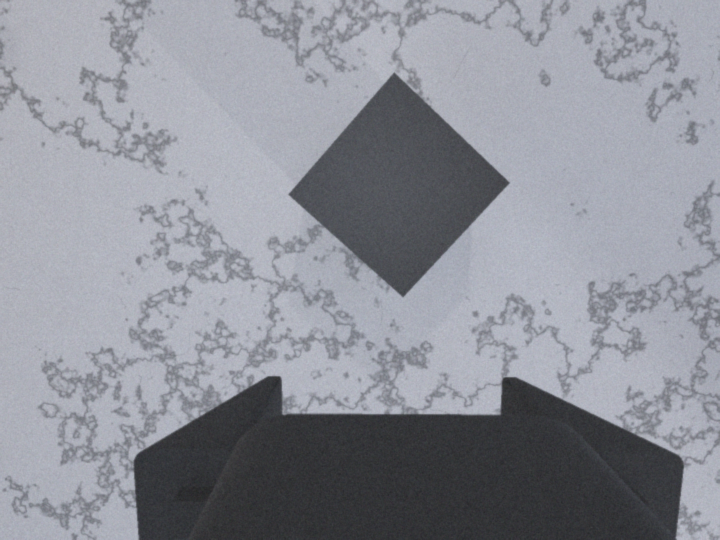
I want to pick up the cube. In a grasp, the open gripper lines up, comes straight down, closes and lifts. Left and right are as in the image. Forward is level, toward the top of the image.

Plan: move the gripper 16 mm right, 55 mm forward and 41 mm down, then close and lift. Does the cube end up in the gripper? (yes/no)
no

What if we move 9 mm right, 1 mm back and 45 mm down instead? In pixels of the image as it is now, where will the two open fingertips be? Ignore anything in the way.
[322, 356] and [492, 357]

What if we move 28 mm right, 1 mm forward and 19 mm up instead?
[368, 422] and [617, 424]

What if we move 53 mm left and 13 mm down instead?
[138, 383] and [339, 384]

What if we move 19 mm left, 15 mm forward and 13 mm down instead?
[233, 343] and [438, 344]

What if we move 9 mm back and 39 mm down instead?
[298, 381] and [471, 381]
